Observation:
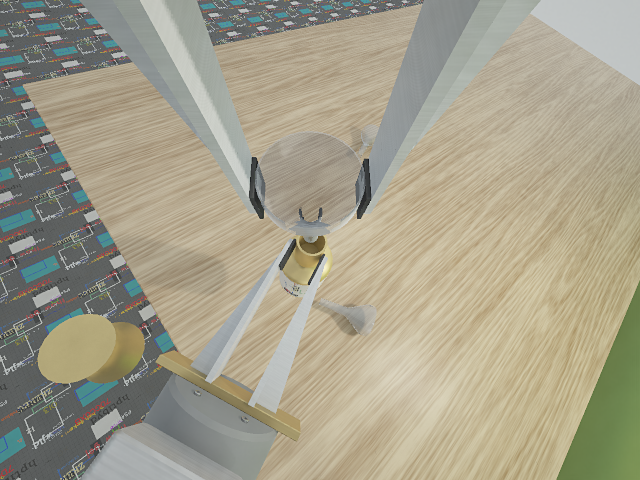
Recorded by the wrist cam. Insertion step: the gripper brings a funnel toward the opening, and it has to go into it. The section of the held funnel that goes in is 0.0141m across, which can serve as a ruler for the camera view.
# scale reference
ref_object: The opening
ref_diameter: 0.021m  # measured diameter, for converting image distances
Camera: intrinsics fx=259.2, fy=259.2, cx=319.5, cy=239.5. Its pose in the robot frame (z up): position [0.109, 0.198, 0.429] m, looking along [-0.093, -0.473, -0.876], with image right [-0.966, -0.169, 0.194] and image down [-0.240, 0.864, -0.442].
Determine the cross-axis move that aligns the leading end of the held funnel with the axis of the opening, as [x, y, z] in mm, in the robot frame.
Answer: [-2.5, 0.5, 0.0]
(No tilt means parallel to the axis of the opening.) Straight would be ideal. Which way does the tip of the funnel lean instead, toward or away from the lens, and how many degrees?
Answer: Away from the lens, 7°
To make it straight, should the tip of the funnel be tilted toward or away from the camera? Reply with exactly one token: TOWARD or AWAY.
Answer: TOWARD
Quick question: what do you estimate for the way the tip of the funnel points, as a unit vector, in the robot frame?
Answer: [-0.12, -0.20, -0.97]
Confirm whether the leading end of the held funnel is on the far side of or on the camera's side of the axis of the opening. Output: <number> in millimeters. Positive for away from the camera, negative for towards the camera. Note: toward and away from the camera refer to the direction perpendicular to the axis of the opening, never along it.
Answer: 0.3
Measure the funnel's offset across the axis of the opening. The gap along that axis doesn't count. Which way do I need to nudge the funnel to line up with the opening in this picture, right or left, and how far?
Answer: Right, 2.5 mm
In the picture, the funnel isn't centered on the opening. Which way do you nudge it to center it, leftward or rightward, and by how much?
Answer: Rightward, 2.5 mm
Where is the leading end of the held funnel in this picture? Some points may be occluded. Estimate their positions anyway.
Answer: [310, 235]
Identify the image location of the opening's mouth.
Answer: [312, 241]
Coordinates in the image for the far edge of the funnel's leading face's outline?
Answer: [312, 228]
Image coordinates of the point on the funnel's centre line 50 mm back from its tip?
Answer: [310, 209]
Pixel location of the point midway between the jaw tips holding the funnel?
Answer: [310, 201]
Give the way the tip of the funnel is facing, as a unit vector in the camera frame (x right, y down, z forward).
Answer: [-0.03, 0.29, 0.96]
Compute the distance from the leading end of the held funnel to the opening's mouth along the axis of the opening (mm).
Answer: 9.2 mm
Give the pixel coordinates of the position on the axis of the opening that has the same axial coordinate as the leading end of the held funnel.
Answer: [313, 236]
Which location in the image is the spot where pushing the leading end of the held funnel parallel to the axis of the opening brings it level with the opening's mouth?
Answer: [309, 240]
